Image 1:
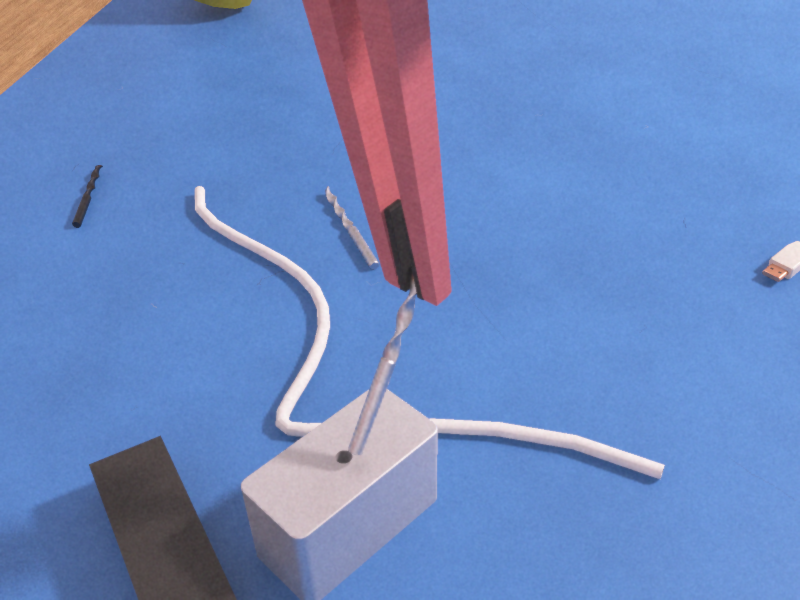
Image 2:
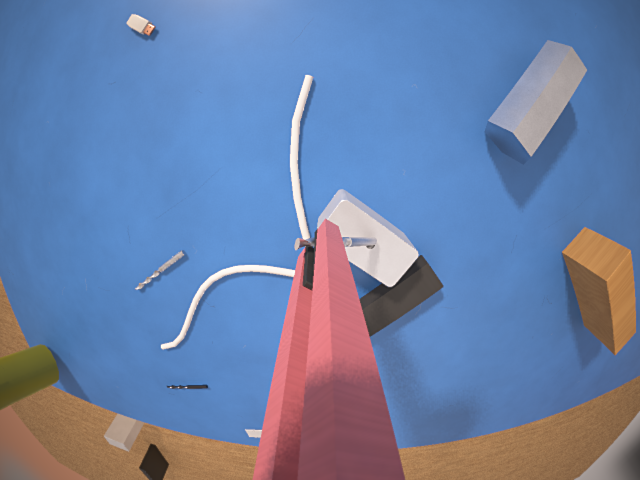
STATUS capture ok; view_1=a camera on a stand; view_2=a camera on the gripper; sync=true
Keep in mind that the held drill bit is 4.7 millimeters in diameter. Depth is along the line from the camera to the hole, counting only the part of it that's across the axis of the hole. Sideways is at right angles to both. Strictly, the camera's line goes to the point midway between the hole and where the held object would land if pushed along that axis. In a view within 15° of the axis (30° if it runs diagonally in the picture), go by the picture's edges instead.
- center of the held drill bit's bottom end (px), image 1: (354, 452)
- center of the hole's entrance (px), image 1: (343, 456)
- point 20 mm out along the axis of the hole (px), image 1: (339, 410)
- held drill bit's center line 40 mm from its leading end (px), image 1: (401, 324)
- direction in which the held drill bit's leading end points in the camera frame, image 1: [-0.34, 0.93, 0.15]
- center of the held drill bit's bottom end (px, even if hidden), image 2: (373, 241)
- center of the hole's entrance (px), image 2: (370, 244)
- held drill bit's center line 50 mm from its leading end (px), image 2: (321, 243)
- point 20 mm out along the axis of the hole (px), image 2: (375, 259)
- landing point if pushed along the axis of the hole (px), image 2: (372, 238)
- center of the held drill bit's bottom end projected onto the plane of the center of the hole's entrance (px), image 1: (355, 460)

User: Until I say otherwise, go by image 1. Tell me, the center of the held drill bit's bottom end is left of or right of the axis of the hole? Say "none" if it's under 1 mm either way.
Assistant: right

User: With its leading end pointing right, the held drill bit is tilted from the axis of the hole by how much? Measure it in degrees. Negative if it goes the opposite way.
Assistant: -25

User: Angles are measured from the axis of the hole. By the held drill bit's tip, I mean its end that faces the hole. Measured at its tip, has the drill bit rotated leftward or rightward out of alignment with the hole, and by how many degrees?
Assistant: Leftward, 25°

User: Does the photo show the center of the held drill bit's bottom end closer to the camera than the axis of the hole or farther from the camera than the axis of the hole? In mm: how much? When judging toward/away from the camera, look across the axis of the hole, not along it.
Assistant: closer, 2.0 mm

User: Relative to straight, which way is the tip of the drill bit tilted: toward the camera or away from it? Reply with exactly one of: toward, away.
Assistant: toward

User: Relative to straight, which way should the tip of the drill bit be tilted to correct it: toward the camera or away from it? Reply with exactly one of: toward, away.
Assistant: away
